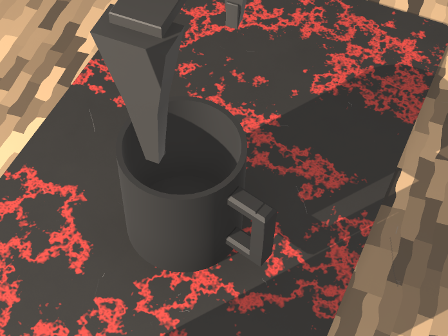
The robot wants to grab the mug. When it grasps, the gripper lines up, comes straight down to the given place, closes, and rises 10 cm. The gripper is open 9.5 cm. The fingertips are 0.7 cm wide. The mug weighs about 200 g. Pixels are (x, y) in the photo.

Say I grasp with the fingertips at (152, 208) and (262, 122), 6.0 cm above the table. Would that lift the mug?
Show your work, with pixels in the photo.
Way in: a finger hits the mug at (152, 189).
Answer: No.
